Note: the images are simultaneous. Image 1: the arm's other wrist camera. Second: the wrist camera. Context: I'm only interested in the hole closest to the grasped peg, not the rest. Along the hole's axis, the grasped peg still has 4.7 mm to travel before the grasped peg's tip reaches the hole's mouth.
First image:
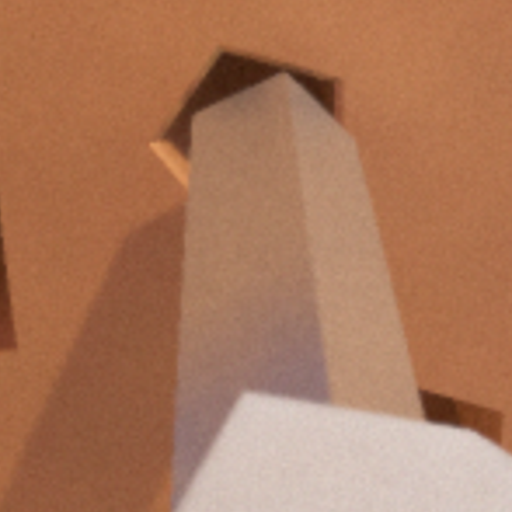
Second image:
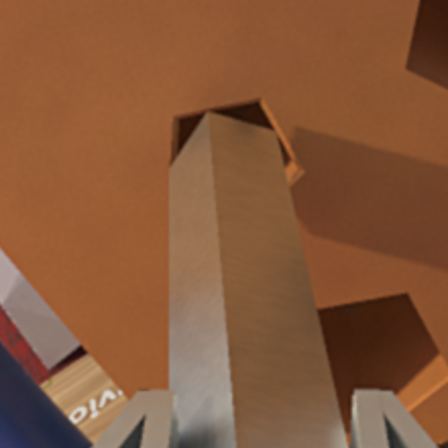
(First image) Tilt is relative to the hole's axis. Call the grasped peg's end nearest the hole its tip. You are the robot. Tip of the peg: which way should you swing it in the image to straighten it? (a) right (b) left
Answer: a
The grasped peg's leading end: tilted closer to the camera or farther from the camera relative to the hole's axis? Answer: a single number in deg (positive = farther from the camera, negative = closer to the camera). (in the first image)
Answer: -3
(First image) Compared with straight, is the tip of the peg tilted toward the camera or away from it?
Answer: The tip is tilted 3° toward the camera.
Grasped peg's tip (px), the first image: (269, 150)
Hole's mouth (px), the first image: (255, 140)
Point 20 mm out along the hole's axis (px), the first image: (253, 193)
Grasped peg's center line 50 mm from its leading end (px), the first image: (287, 353)
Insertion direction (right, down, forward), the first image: [-0.02, -0.59, 0.81]
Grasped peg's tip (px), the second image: (228, 167)
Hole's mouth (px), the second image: (231, 165)
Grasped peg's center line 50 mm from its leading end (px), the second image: (245, 311)
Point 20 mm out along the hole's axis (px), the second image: (231, 218)
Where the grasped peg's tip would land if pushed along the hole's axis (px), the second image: (228, 156)
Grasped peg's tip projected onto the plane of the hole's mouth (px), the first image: (269, 139)
